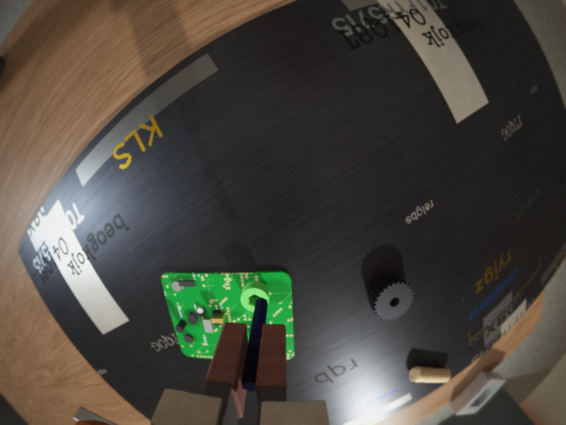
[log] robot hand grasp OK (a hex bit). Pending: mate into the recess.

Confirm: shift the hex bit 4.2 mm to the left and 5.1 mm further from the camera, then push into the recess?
Not yet. Tilt the hex bit's tail end 3° nearer to the camera, pivoting on its tip. Turn it 3° anticlockwise, as seen from its tail end. Then make that move, and slide it straight in.
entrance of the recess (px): (254, 300)
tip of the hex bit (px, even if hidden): (261, 302)
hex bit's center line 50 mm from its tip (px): (252, 374)
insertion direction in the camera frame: [-0.01, -0.16, 0.99]
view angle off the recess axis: 31°
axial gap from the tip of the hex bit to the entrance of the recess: 9.1 mm
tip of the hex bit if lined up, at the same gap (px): (253, 308)
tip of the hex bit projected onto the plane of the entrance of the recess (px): (263, 294)
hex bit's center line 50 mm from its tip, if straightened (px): (252, 369)
